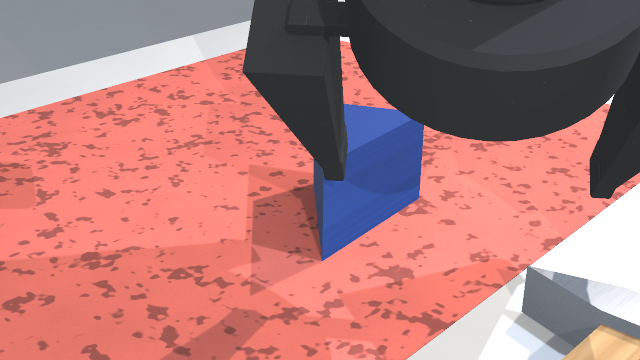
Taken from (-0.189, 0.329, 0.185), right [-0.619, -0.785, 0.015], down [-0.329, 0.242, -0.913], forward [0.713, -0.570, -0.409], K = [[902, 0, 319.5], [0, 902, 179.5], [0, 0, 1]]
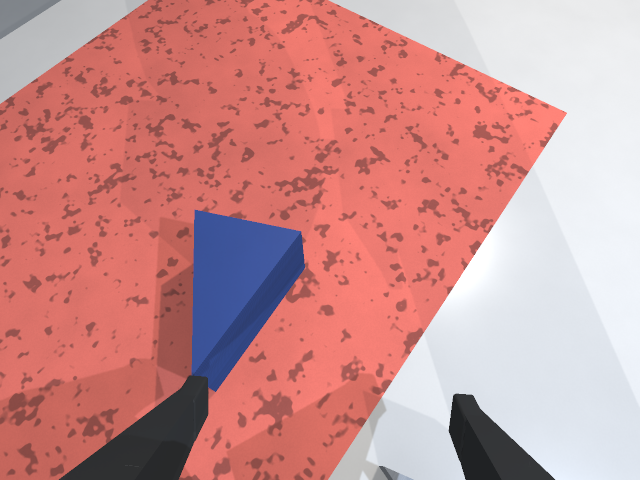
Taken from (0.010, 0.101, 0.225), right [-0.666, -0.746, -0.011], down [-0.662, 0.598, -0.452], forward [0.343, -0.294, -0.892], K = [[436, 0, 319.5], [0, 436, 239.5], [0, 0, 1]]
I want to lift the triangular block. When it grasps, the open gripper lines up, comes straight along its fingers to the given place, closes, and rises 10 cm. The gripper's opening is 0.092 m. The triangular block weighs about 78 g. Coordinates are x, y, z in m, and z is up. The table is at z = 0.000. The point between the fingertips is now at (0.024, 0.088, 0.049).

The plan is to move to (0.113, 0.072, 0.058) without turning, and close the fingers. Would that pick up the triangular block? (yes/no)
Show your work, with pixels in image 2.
Open fingertips: (115, 210) and (321, 221)
Their height above the table: 0.058 m
Way in: clear.
Between the pads: nothing. They close 0.013 m short of it.
Answer: no

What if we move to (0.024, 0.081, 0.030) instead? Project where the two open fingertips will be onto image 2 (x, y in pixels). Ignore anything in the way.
(231, 391) and (448, 406)

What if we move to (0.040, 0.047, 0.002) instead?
(275, 327) and (454, 339)

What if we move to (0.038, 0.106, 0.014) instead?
(175, 410) and (378, 425)
